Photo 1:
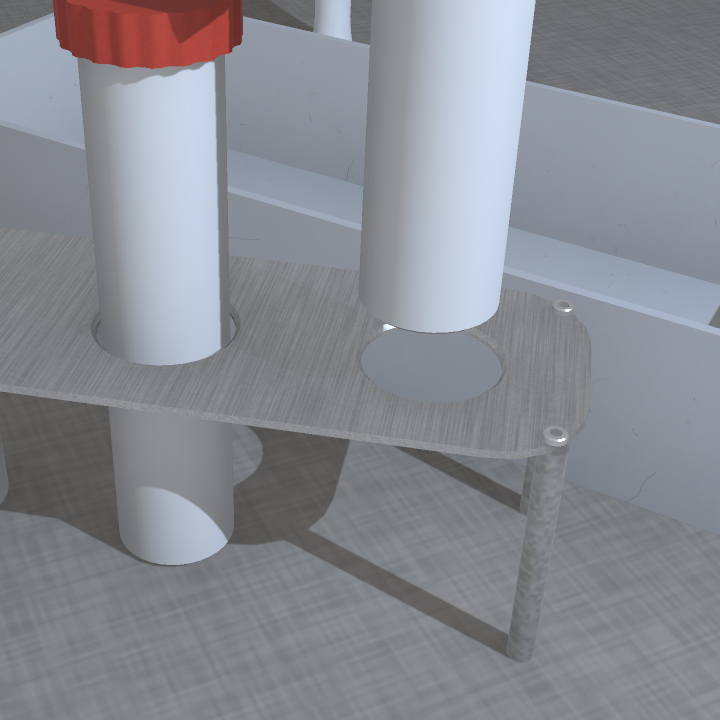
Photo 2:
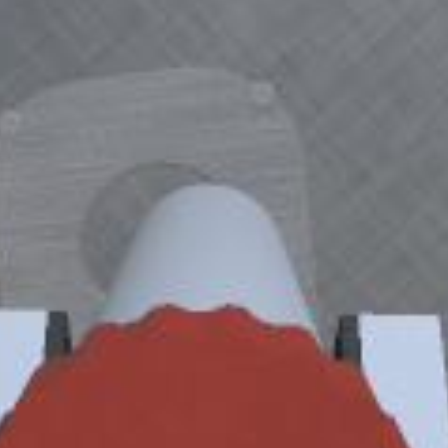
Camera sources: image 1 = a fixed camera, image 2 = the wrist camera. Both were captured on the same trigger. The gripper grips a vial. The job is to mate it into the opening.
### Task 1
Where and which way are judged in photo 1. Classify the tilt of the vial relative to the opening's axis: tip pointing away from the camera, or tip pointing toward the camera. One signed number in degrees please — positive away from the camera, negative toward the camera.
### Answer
0
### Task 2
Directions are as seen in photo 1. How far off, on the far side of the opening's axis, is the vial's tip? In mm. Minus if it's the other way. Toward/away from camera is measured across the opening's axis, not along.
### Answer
-7.3
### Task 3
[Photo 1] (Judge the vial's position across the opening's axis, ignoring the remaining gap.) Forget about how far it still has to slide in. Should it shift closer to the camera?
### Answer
No
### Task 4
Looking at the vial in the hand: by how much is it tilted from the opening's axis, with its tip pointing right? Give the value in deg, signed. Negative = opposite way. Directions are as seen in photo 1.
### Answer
0
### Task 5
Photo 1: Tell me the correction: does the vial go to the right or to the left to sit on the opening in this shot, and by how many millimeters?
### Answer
To the right, 1.4 millimeters
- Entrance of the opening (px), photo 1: [431, 357]
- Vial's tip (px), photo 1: [428, 300]
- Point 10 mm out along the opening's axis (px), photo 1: [436, 309]
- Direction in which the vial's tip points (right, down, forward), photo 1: [-0.04, 0.83, 0.55]
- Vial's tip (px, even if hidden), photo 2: [207, 261]
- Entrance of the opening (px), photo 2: [161, 245]
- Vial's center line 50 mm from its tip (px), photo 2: [204, 337]
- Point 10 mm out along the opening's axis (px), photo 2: [158, 254]
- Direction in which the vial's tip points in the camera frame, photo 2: [-0.01, -0.23, 0.97]
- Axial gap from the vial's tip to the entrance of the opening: 16.0 mm
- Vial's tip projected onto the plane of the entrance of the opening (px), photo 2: [207, 245]
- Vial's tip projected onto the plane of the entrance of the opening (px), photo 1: [421, 380]
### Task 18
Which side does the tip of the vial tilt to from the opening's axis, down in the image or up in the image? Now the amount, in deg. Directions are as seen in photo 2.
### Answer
0°
